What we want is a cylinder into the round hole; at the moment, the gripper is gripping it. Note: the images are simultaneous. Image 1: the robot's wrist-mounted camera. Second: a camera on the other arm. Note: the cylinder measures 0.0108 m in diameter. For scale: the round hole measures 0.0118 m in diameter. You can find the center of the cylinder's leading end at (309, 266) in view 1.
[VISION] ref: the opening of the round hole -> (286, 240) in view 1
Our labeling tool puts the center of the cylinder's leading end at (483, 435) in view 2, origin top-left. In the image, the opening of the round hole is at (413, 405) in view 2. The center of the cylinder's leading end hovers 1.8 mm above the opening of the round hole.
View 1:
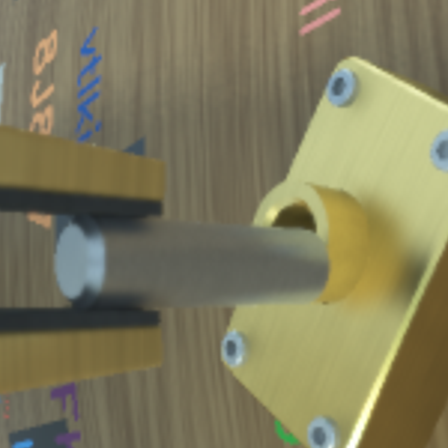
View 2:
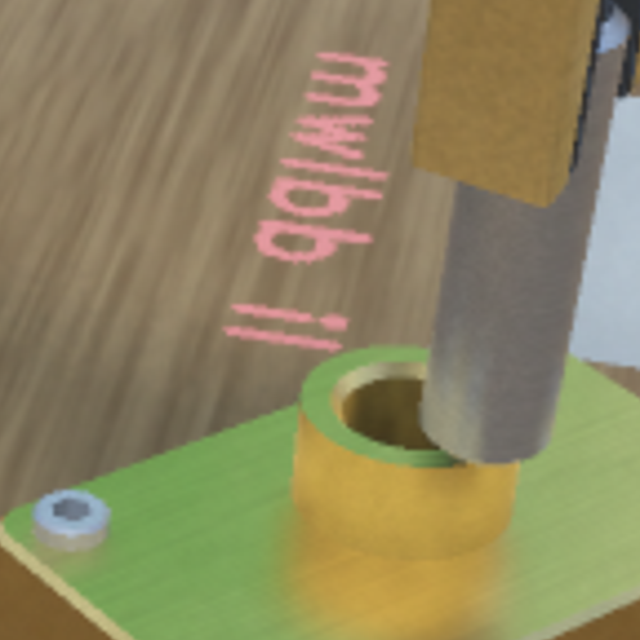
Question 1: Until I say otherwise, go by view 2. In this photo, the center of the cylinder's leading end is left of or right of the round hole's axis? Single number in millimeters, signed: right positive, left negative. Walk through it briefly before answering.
Tip at (483, 435), round hole at (413, 405)
Gap along the axis ≈ 1.8 mm
Pushed straight in, it lands at (481, 454)
Its miss has a component of 73.6 px right
Scale that way ≈ 12.27 px/mm
Offset = 73.6 / 12.27 = 6.0 mm
Answer: 6.0
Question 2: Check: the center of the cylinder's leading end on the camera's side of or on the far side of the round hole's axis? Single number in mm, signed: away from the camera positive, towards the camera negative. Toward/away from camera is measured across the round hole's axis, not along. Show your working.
View 2: tip at (483, 435), round hole at (413, 405)
View 1: tip at (309, 266), round hole at (286, 240)
Let g be the gap along the axis, d the offset away from view 2's camera, and s the offset to the right in view 2
s ≈ 6.0 mm
In view 2 it looks -1.7 mm out along the axis: 0.85 g + 0.53 d - 0.01 s = -1.7
In view 1 it looks 3.4 mm across the axis (down is positive): -0.93 d - 0.38 s = 3.4
Solving: g = 1.9 mm, d = -6.1 mm
Answer: -6.1
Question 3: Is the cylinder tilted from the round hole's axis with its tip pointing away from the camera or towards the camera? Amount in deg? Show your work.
Tip at (483, 435)
20 mm back along its center line: (519, 230)
If it were straight, that would be at (513, 220)
The difference has a component of 9.0 px towards the camera
At about 6.21 px/mm, that's 9.0 / 6.21 = 1.4 mm
Its back end leans asin(1.4 / 20) = 4° that way, so its tip points away from the camera
Answer: away, 4°
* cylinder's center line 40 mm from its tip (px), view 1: (73, 261)
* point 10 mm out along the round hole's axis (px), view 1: (237, 233)
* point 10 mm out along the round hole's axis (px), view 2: (426, 301)
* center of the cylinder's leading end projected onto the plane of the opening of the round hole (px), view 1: (317, 267)
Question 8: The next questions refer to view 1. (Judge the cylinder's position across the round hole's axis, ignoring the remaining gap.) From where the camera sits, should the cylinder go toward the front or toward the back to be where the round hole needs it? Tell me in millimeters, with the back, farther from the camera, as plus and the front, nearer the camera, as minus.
+7.8 mm
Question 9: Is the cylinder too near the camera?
Yes
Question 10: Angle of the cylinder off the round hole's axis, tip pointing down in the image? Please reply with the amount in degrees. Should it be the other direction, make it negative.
-3
